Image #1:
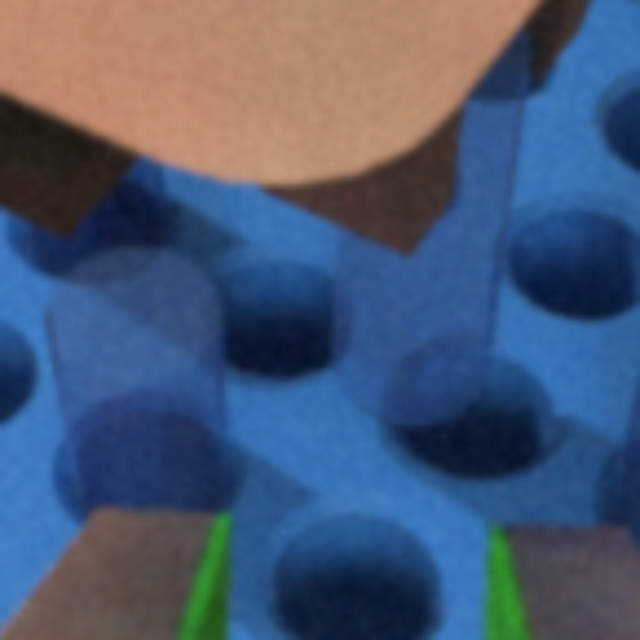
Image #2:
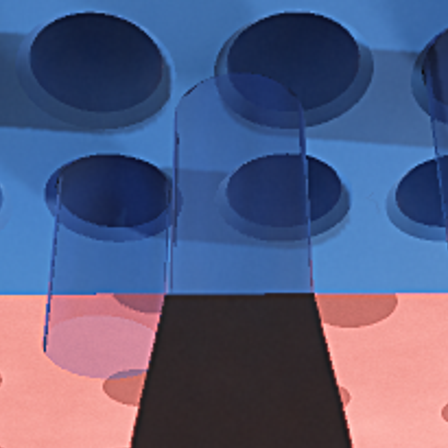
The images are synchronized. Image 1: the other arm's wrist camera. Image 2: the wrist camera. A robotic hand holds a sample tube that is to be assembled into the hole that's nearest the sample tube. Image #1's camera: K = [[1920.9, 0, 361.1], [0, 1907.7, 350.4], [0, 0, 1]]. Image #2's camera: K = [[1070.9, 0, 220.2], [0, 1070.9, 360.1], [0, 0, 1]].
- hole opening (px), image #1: (477, 405)

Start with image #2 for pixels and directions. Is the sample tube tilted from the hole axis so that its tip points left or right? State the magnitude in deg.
0 degrees
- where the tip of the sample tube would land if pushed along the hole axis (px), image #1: (409, 394)
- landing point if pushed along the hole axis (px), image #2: (238, 88)

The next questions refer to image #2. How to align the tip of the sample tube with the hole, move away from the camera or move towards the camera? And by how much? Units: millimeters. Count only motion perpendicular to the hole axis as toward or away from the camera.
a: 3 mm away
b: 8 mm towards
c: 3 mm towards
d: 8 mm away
c

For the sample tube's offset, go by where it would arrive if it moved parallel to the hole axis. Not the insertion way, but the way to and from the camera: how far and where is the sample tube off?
3 mm too far from the camera

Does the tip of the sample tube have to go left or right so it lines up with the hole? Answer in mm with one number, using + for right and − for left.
8

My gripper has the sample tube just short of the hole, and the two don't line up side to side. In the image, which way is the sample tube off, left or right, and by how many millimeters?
Left, 8 mm
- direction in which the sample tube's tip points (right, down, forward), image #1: [-0.03, 0.61, 0.79]
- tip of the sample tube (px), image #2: (239, 115)
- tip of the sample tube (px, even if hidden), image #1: (411, 368)
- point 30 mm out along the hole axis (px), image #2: (301, 243)
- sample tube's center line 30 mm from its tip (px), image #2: (241, 290)
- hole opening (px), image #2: (293, 73)
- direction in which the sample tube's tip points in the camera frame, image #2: [0.00, -0.86, 0.51]

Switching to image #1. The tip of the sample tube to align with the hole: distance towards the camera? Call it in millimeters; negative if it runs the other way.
1
